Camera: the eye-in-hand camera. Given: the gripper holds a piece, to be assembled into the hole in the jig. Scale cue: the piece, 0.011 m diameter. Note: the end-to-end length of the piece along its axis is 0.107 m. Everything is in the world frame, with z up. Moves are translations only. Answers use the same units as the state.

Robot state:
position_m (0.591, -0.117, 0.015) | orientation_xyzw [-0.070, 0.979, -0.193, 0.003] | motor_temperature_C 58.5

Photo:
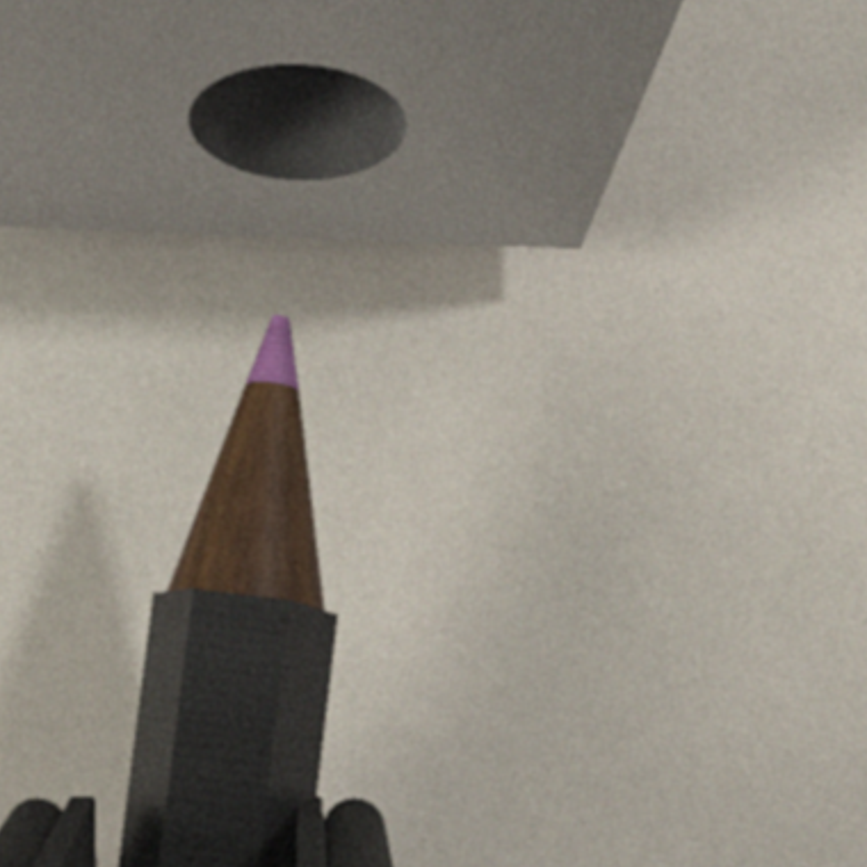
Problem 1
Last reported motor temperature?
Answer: 58.5 C

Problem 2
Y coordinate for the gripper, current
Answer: -0.117
